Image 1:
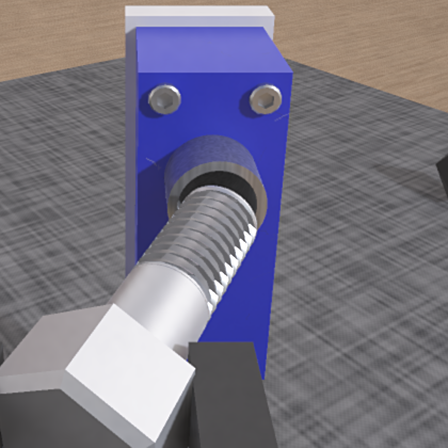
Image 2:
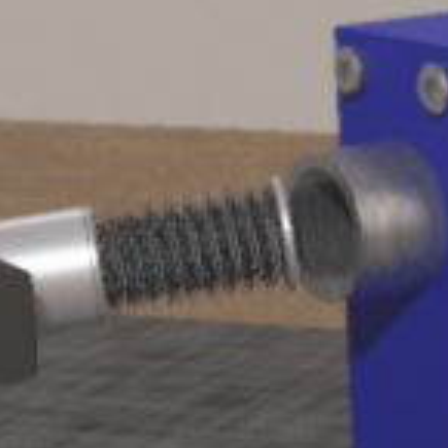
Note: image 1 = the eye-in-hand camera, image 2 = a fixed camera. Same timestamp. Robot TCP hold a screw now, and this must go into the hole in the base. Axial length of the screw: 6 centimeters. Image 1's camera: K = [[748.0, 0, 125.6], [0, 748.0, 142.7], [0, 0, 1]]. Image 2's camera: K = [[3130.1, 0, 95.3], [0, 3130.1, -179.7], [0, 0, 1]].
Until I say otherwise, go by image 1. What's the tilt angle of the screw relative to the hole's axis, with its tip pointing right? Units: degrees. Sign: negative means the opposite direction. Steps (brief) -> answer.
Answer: Tip at [220, 218]
50 mm back along its center line: [99, 402]
If it were straight, that would be at [262, 400]
The difference has a component of 163.2 px left
At about 7.1 px/mm, that's 163.2 / 7.1 = 23.0 mm
Its rear end leans asin(23.0 / 50) = 27° that way, so its tip points right
Answer: +27

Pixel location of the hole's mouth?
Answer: [217, 206]

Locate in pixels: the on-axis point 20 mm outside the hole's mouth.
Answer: [229, 260]

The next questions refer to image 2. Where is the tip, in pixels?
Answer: [289, 232]

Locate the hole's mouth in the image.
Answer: [320, 227]

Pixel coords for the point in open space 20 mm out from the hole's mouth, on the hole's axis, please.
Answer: [190, 248]

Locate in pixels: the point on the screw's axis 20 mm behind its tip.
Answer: [140, 257]

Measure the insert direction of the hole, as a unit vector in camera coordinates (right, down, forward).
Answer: [0.88, -0.08, 0.47]

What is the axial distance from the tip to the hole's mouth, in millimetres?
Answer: 4.9 mm

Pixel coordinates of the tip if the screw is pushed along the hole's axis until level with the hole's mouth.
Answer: [320, 227]

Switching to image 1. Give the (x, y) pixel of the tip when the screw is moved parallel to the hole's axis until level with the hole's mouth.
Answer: [217, 206]
